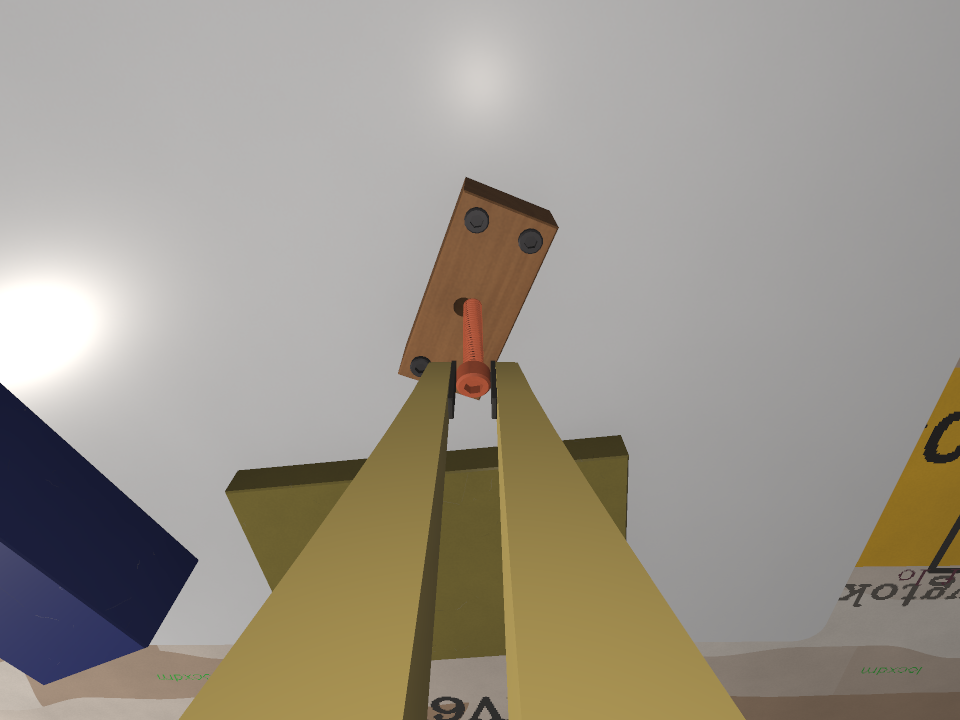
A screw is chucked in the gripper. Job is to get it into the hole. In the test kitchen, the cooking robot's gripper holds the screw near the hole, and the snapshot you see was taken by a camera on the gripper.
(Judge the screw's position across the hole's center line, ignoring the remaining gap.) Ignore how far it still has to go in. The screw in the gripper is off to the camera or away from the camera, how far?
To the camera, 1.3 mm.
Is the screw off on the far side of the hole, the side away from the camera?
No
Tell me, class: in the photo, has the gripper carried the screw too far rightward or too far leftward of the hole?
It has carried it too far rightward.
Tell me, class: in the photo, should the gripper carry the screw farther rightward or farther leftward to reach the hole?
It should carry it farther leftward.
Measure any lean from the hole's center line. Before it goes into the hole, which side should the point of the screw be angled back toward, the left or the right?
It should be angled back toward the right.
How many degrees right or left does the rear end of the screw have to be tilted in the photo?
2° left.
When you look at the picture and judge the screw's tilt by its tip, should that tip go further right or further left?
The tip should go further right.
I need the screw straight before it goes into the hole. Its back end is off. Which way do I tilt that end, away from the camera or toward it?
Toward the camera.
